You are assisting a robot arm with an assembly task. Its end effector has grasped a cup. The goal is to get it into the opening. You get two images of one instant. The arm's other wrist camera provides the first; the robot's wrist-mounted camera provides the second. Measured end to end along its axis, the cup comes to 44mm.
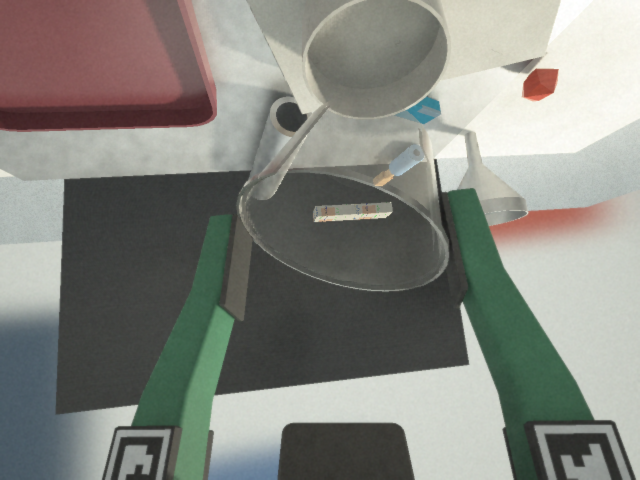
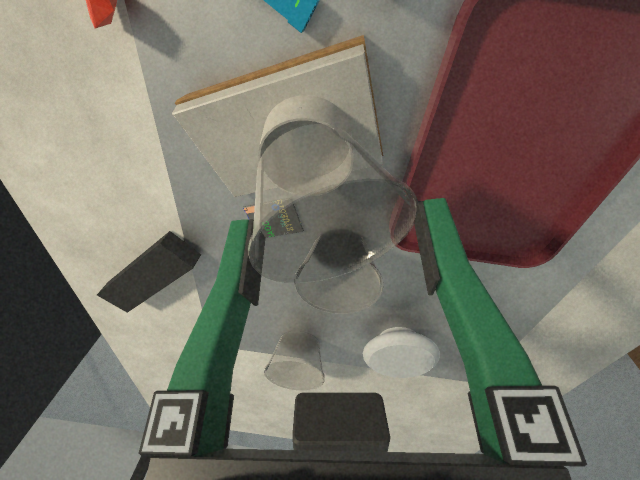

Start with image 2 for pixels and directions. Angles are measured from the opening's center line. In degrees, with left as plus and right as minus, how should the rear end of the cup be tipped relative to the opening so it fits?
+18°
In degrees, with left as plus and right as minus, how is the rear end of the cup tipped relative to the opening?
-18°
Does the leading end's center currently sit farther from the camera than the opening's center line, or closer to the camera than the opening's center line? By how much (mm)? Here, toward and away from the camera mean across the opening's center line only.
closer, 16.7 mm
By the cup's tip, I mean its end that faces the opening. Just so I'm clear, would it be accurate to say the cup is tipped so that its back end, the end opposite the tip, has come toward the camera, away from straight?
No
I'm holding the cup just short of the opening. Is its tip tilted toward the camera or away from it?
Toward the camera.
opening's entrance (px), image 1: (374, 68)
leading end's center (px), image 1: (365, 150)
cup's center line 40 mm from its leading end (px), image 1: (339, 233)
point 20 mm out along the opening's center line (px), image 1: (379, 107)
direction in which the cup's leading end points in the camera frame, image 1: [0.28, -0.84, 0.47]
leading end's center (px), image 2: (309, 169)
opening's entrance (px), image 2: (305, 162)
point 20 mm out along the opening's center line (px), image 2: (304, 185)
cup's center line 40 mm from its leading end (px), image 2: (333, 234)
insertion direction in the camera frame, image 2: [0.02, -0.80, 0.60]
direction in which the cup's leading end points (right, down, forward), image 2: [-0.28, -0.82, 0.50]
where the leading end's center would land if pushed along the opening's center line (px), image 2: (311, 138)
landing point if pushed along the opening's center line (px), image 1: (361, 100)
